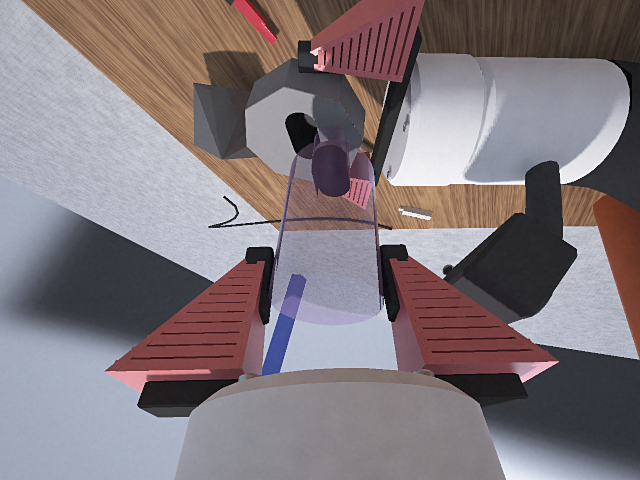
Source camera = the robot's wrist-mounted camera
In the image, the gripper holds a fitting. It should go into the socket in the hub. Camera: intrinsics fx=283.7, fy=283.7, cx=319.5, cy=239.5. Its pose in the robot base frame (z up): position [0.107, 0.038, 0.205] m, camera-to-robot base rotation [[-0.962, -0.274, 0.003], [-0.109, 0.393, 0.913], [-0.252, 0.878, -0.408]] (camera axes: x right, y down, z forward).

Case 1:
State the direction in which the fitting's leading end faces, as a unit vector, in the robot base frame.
[0.17, 0.20, -0.96]
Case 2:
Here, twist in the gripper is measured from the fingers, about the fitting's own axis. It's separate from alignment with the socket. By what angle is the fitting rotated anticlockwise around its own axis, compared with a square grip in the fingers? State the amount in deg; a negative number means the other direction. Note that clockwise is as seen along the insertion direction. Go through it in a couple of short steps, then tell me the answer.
Across its leading end, its midline runs from (318, 153) to (348, 150)
Square in the fingers, that would run from (318, 151) to (348, 152)
So it's rolled about 9° anticlockwise
Final answer: 9
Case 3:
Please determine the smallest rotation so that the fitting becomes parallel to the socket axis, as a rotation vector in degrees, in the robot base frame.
[-9, 3, -1]
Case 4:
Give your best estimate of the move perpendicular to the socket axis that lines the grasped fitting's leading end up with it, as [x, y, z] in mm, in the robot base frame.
[15.4, 4.7, 2.2]
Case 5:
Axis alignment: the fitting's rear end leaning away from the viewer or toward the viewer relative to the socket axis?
Toward
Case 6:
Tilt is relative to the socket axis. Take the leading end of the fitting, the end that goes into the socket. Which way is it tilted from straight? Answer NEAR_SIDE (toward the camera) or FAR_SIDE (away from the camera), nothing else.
FAR_SIDE
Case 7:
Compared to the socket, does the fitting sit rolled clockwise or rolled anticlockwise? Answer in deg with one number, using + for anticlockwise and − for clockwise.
-1
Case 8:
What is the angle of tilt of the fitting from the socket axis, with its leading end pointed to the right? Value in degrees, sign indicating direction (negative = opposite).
-2
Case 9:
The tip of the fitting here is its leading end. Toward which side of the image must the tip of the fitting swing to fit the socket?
Right
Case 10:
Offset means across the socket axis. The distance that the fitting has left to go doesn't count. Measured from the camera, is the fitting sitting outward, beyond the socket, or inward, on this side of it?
Inward
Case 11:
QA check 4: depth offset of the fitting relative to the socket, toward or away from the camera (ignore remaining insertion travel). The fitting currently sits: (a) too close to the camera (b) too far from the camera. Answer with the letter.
a
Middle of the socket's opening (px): (304, 138)
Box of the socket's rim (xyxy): [285, 112, 322, 159]
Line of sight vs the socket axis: 45°
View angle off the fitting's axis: 37°
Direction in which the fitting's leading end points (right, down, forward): [0.06, -0.81, 0.58]
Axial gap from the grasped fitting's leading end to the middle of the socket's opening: 10.7 mm
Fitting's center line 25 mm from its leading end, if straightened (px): (327, 193)
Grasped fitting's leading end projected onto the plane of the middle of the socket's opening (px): (335, 136)
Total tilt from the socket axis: 9°
